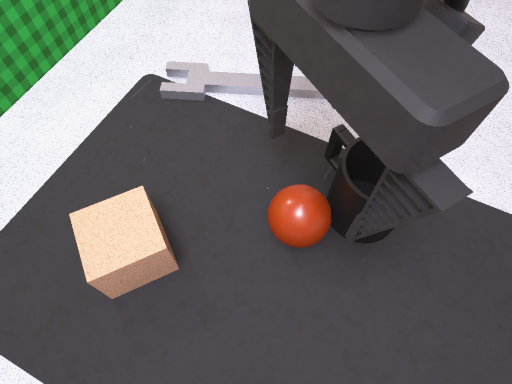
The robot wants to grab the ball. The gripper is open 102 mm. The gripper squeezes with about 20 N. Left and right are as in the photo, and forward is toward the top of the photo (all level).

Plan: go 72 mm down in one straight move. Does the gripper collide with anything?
No
